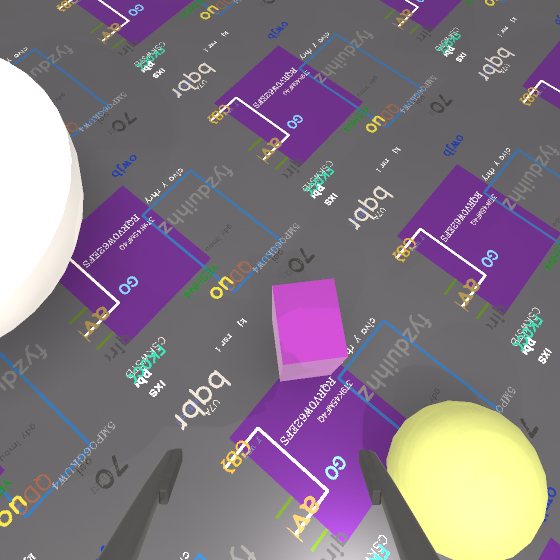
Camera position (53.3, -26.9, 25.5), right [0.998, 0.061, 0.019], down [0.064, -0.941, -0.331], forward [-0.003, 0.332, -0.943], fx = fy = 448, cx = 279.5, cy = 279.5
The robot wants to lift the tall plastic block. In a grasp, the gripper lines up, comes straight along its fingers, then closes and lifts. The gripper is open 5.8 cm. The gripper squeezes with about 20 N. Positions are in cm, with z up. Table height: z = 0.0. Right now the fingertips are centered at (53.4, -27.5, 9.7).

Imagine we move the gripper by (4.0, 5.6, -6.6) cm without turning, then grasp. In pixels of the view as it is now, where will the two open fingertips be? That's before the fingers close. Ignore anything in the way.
(300, 337) and (414, 338)

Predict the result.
A finger hits the tall plastic block on the way in.

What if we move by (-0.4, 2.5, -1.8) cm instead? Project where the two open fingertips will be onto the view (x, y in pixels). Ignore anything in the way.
(188, 383) and (338, 384)

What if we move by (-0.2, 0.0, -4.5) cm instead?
(198, 450) and (335, 450)

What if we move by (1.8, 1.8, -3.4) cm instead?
(248, 407) and (387, 407)
